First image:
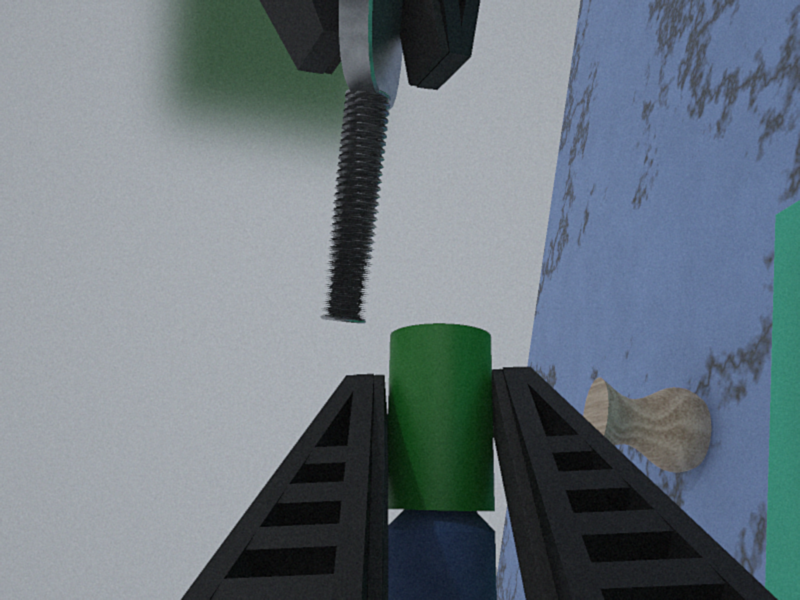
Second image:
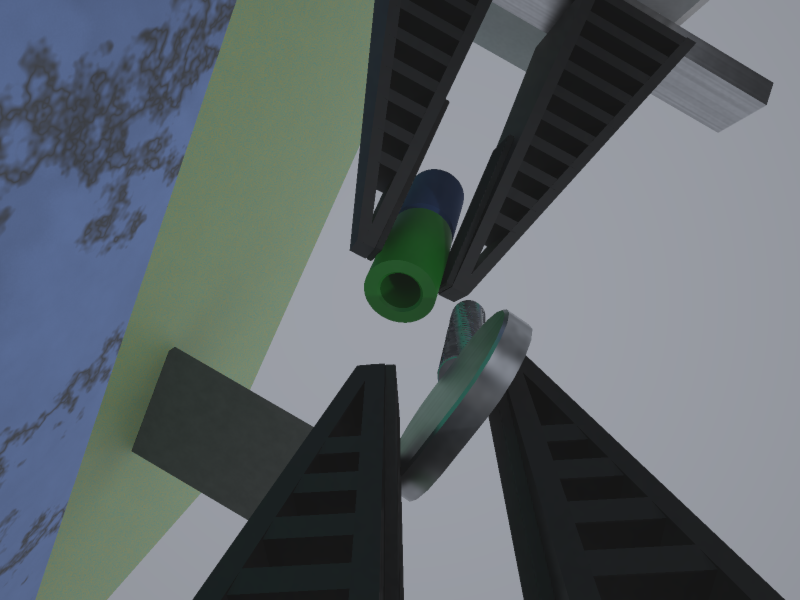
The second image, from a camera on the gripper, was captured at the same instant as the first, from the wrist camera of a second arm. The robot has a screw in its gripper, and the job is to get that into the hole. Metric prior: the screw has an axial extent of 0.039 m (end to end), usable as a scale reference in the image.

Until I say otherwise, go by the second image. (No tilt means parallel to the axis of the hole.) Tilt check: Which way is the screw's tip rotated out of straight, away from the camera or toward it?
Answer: The tip is rotated 18° away from the camera.
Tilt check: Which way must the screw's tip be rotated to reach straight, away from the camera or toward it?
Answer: The tip must be rotated 18° toward the camera.
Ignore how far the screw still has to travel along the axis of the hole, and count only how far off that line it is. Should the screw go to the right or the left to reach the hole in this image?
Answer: The left
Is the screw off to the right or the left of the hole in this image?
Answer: The right
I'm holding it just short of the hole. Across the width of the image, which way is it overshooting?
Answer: To the right.
